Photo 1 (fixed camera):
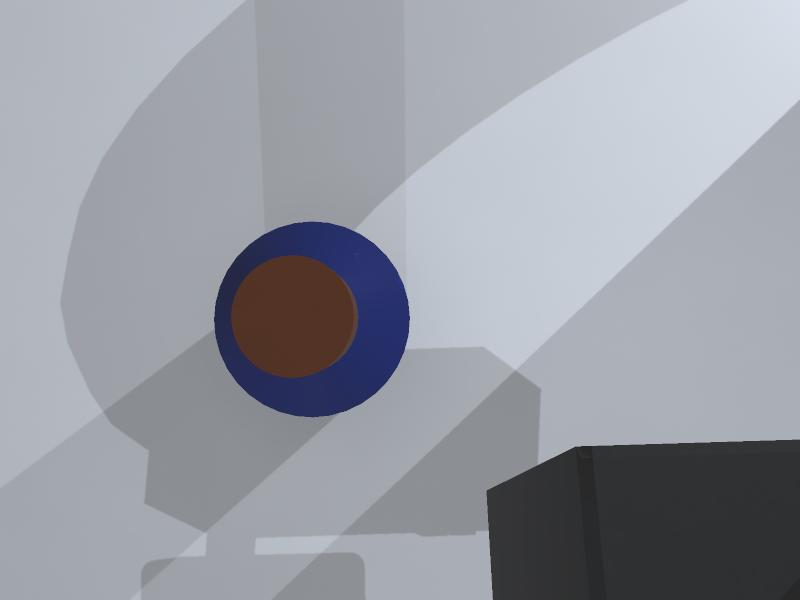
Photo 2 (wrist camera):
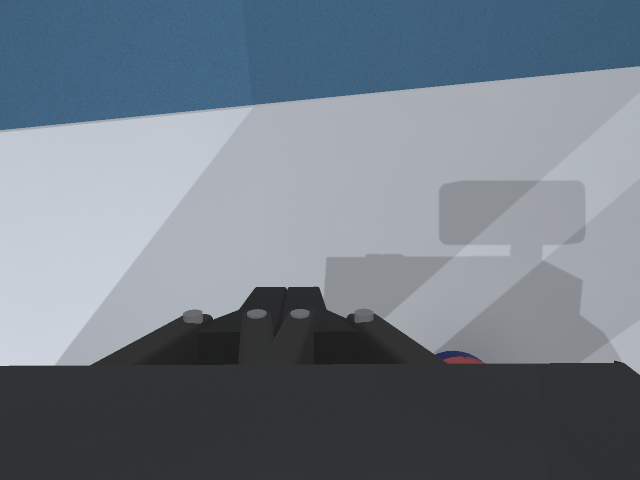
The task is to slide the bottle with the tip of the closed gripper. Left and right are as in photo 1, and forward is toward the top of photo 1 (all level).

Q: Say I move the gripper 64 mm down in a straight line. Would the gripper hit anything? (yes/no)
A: no
